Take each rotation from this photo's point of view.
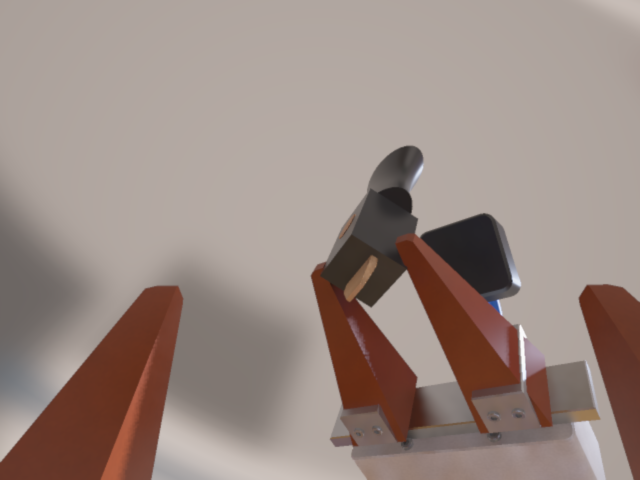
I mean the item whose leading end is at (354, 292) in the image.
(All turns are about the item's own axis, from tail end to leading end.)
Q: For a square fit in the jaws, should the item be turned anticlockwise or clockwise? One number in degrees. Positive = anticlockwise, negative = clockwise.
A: -30
